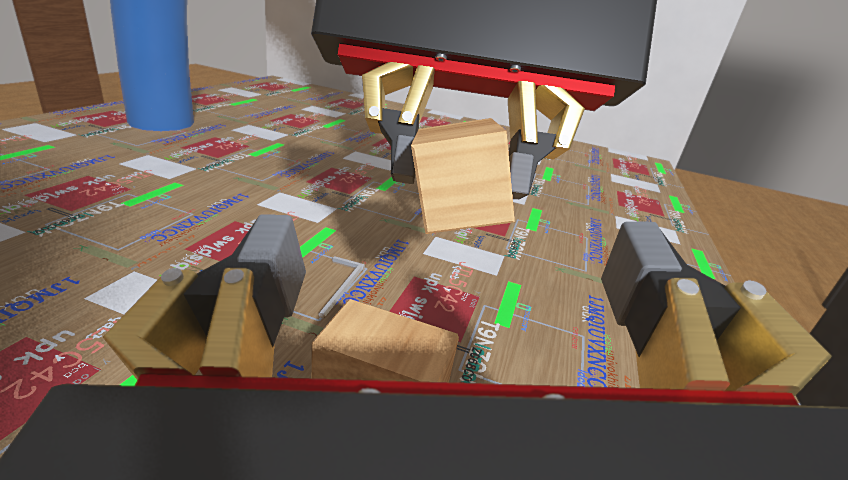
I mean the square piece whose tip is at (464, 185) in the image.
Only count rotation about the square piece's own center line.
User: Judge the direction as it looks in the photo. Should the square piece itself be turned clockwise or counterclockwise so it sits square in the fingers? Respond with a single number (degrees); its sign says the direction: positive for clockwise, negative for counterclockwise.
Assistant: 17
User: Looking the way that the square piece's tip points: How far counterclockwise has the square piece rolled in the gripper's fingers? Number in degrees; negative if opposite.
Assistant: -17
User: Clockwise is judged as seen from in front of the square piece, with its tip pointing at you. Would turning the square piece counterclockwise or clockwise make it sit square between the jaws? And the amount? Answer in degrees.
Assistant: clockwise, 17°
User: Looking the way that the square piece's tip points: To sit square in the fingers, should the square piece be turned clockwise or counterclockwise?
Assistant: counterclockwise
